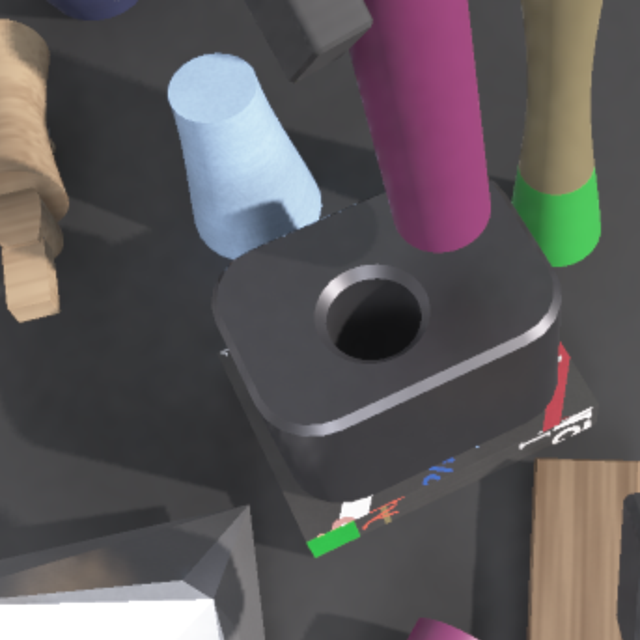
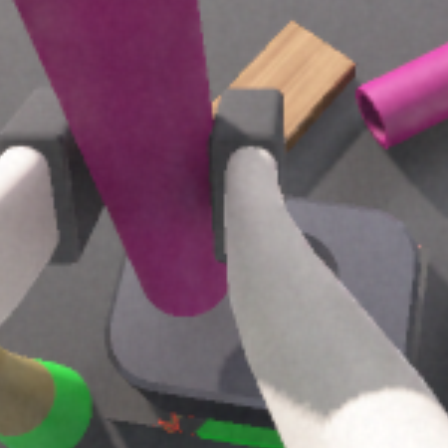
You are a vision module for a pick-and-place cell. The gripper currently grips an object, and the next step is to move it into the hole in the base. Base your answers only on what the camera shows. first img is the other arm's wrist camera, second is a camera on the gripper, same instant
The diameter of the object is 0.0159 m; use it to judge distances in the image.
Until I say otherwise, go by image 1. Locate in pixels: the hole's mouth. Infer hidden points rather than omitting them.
[372, 313]
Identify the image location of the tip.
[441, 210]
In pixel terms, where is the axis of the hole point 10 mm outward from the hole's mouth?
[362, 277]
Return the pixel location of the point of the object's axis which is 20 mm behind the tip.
[425, 121]
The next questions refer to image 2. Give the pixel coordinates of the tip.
[186, 271]
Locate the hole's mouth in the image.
[286, 280]
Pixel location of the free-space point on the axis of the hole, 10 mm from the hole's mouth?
[284, 264]
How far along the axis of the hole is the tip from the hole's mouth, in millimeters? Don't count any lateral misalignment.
11.6 mm
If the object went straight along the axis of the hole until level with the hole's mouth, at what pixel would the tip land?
[195, 290]
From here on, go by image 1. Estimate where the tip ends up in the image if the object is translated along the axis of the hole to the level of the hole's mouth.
[447, 255]
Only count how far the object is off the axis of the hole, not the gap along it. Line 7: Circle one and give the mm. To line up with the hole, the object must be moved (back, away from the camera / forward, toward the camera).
Forward, toward the camera, 8.8 mm
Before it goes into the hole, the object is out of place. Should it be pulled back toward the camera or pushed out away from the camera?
Pulled back
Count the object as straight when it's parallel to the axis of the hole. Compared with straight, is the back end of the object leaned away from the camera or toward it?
Toward the camera
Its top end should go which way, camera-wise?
Away from the camera.
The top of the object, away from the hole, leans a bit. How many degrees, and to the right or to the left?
2° to the left
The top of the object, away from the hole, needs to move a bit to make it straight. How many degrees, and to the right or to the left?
2° to the right
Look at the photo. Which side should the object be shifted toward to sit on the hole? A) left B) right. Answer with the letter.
A
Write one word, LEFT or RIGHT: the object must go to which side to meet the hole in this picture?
LEFT
